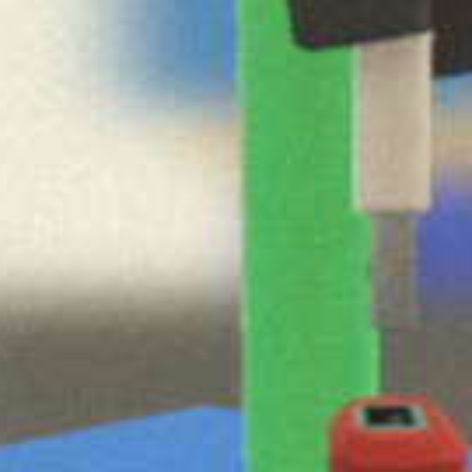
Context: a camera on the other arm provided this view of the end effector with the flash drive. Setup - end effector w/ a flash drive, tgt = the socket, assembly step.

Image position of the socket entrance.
(389, 416)
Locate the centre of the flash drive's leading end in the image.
(389, 324)
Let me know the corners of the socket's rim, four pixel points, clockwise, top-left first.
(363, 406), (409, 406), (418, 427), (367, 427)
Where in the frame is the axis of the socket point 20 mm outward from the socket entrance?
(390, 230)
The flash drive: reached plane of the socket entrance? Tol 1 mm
no
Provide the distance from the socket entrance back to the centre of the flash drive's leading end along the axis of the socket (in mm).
10 mm
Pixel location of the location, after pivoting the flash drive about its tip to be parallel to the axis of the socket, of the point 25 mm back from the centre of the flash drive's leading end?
(391, 88)
